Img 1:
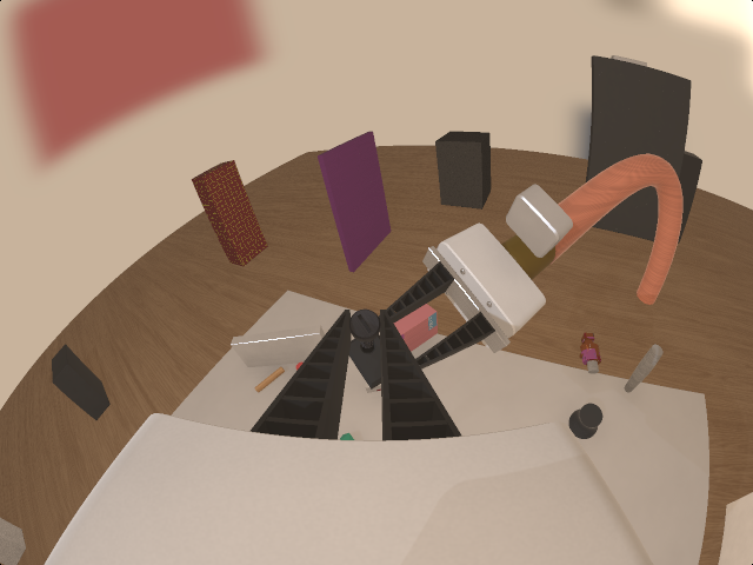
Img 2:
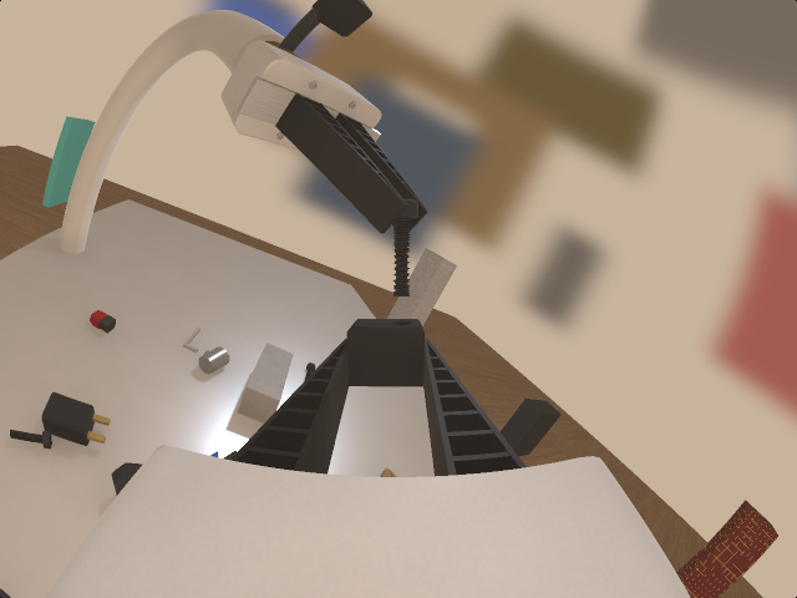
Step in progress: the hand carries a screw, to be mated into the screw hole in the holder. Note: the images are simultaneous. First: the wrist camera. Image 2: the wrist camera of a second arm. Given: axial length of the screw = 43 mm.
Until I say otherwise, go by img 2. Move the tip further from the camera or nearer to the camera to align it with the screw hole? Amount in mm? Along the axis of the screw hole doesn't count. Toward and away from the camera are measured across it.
0.0 mm

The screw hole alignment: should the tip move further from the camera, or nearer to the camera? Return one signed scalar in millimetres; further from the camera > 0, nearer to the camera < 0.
0.0

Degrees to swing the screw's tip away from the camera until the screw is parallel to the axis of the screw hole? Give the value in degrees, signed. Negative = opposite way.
0
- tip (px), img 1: (367, 342)
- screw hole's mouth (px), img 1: (367, 346)
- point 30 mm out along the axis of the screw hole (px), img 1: (366, 336)
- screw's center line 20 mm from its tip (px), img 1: (366, 334)
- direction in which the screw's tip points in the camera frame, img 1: [0.00, 0.40, 0.92]
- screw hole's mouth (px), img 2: (401, 323)
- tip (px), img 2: (401, 296)
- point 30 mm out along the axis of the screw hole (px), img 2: (401, 258)
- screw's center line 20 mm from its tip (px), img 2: (401, 252)
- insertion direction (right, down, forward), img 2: [0.00, 0.99, 0.11]
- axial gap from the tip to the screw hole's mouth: 12.6 mm
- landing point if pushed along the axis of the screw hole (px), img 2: (401, 323)
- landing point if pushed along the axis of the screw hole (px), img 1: (367, 346)
